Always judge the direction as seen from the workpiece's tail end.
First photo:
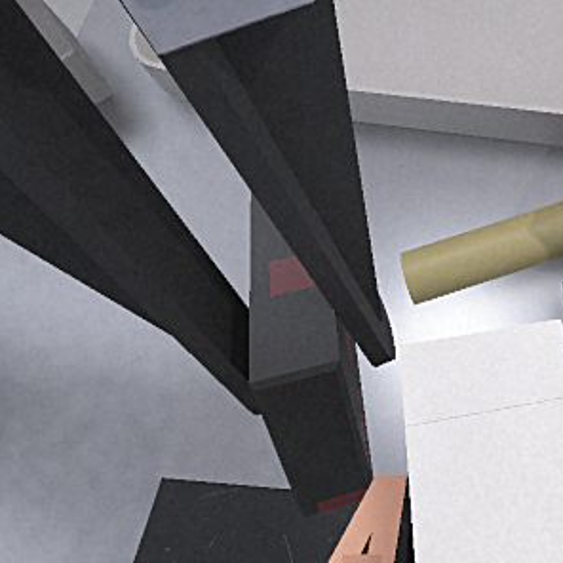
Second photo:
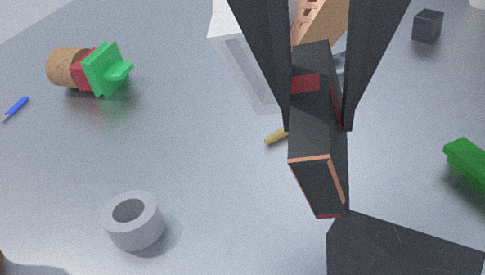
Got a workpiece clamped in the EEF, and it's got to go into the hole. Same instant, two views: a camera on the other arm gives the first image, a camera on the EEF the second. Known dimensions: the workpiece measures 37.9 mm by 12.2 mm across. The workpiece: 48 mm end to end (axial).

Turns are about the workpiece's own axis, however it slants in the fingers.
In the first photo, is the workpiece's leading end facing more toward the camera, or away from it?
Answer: toward
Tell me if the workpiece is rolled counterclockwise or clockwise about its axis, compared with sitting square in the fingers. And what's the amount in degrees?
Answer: counterclockwise, 12°
